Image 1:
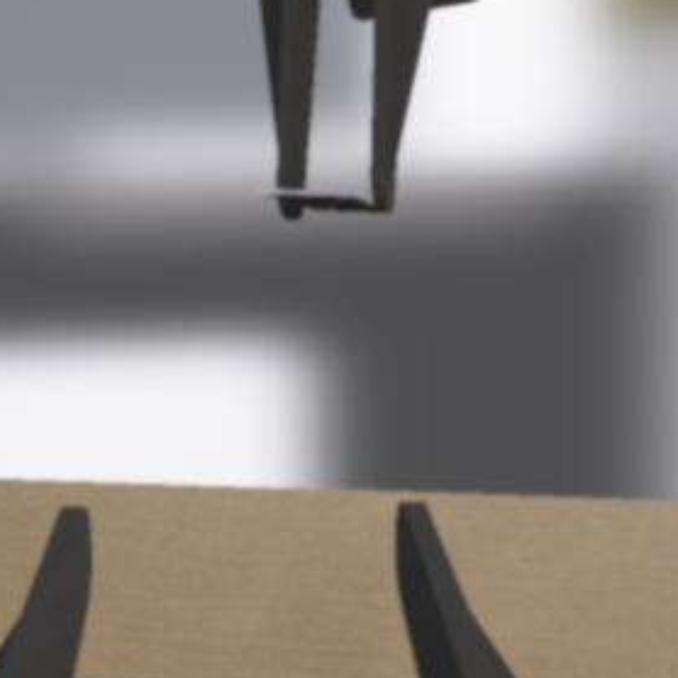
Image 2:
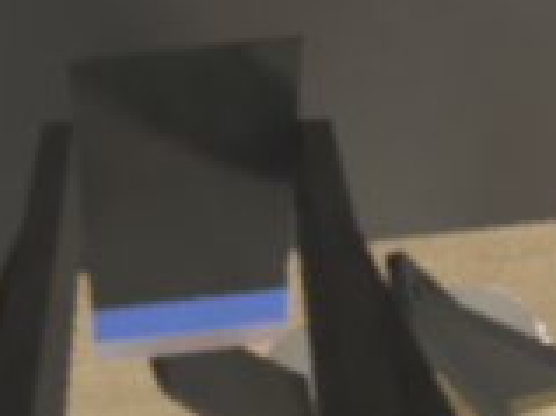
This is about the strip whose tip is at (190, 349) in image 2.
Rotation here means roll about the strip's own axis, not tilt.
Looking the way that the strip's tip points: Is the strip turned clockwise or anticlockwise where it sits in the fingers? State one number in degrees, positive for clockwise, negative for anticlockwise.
-7
